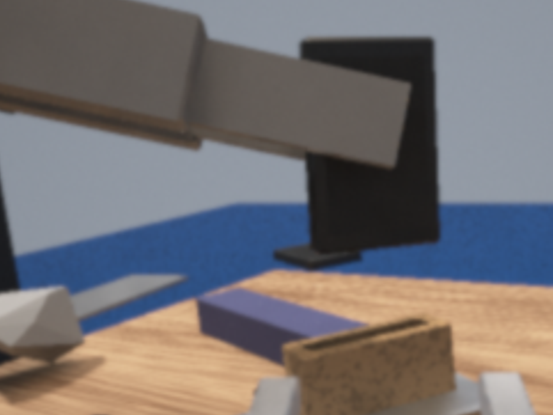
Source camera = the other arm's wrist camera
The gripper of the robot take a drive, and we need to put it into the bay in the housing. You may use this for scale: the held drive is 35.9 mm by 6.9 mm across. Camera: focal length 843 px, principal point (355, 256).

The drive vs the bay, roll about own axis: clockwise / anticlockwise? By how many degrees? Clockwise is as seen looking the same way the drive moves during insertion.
Clockwise, 4°
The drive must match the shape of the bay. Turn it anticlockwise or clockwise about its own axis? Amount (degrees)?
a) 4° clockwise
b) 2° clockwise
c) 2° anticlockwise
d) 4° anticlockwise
d
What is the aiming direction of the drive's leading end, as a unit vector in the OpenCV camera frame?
[0.05, 0.99, 0.15]
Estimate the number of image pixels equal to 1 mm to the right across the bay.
3.7
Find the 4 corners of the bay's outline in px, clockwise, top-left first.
(300, 345), (418, 317), (432, 323), (310, 351)
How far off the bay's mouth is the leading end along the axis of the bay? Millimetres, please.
23.2 mm
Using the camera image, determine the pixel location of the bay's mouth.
(367, 334)
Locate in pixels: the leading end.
(376, 248)
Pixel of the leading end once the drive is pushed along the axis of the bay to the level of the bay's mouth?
(384, 330)
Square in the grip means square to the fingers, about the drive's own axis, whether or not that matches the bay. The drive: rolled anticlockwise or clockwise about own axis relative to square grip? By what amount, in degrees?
Anticlockwise, 15°
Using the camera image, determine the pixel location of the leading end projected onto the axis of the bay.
(359, 251)
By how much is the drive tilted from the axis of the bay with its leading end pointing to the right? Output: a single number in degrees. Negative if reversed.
-3
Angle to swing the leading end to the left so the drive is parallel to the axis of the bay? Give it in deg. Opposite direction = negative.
-3
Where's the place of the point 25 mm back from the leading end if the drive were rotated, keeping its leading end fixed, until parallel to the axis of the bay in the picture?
(367, 155)
